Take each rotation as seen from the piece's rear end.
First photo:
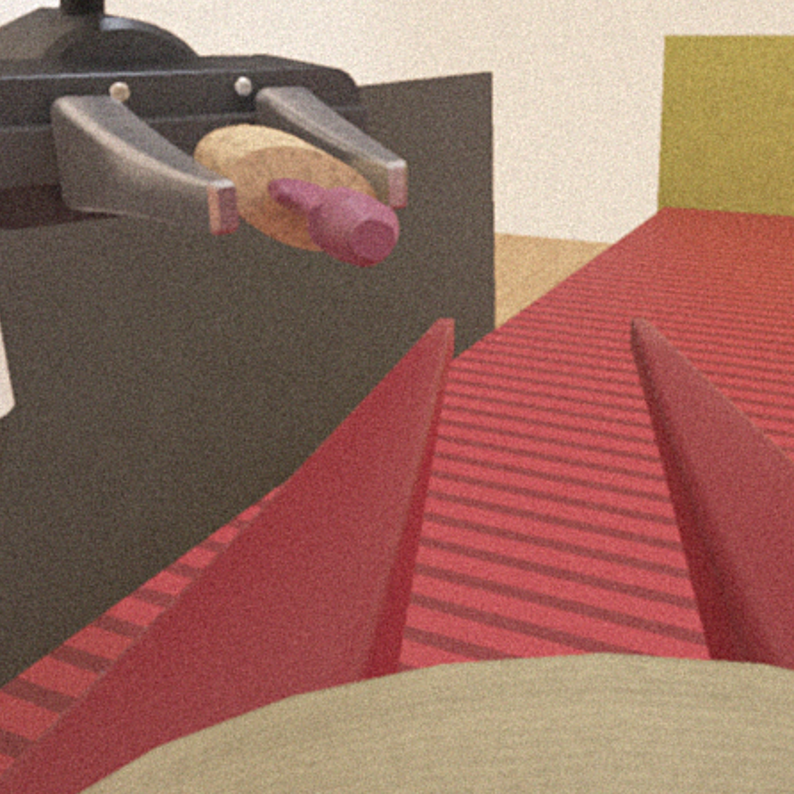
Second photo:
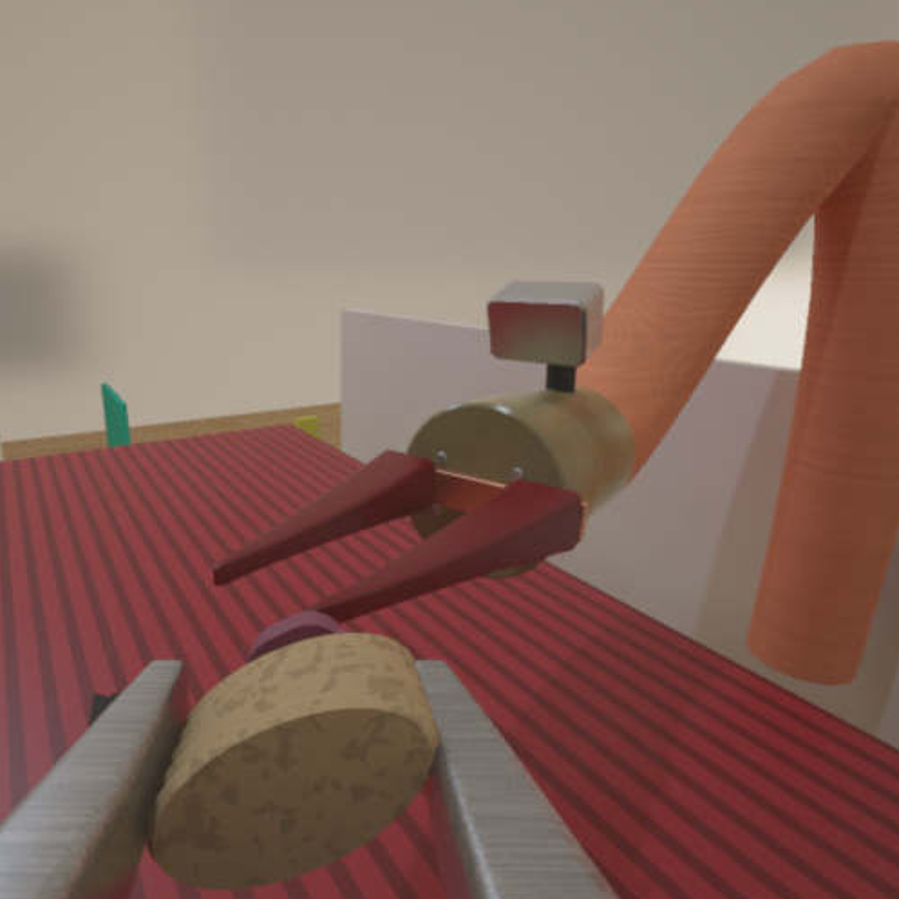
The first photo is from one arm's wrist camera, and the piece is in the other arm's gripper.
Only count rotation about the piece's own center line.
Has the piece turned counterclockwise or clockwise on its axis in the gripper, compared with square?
counterclockwise
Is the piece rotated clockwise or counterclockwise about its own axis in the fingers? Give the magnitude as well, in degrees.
counterclockwise, 26°
